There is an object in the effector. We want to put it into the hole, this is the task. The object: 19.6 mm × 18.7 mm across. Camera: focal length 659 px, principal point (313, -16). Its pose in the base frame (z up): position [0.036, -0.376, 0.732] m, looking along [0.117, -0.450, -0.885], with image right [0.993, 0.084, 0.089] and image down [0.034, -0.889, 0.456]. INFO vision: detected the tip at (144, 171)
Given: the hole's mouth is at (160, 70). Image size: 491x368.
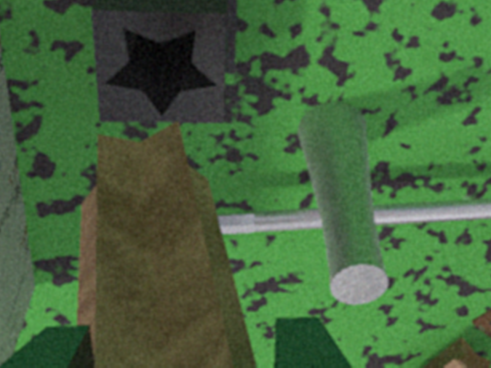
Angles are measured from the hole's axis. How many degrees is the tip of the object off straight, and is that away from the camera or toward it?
12.2°, away from the camera
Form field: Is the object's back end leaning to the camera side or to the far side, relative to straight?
The back end leans 12.2° to the camera side.
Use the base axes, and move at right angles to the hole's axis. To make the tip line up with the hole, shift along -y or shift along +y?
+y
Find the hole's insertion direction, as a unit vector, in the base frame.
[0.00, 0.00, -1.00]
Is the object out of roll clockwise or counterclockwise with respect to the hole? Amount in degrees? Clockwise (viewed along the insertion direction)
4.6° counterclockwise
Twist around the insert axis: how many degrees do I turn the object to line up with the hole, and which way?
4.6°, clockwise
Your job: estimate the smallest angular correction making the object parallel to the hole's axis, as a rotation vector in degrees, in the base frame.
[10, -11, 0]
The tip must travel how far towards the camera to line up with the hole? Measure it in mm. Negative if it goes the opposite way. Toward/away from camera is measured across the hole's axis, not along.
3.7
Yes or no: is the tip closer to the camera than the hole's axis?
No
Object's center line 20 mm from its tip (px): (153, 254)
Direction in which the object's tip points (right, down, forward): [-0.29, -0.29, 0.91]
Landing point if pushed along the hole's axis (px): (160, 86)
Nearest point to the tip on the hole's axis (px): (144, 153)
